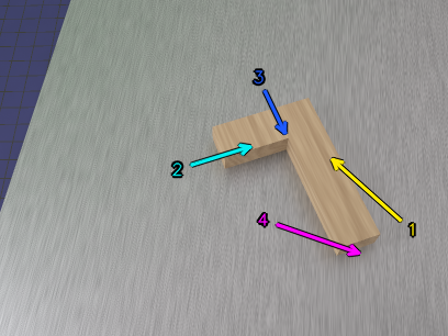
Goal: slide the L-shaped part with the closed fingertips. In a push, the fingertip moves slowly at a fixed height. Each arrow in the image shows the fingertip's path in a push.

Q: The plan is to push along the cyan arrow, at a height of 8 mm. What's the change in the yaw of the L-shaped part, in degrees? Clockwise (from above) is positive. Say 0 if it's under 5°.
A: 14
